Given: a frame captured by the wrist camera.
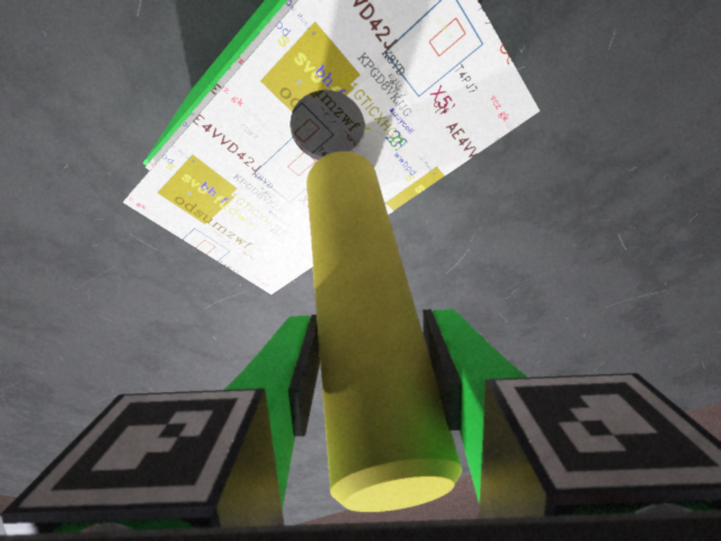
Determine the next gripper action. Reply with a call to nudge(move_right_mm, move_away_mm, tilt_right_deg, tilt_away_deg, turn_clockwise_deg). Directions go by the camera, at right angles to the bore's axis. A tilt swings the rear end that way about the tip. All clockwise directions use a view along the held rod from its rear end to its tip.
nudge(-5.1, -14.1, -7, -1, 0)
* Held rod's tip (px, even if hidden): (341, 180)
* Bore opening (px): (327, 128)
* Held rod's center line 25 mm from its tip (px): (350, 231)
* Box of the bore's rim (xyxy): [289, 89, 365, 161]
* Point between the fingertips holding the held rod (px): (372, 329)
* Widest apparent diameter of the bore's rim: 76 px
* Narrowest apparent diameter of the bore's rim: 71 px
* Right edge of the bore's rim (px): (365, 131)
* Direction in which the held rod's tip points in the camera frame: [-0.14, -0.73, 0.67]
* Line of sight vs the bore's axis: 26.6°
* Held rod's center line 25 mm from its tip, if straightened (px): (340, 230)
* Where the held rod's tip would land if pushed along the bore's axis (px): (341, 170)
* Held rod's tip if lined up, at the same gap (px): (326, 137)
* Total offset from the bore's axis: 15.0 mm
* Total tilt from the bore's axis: 6.9°
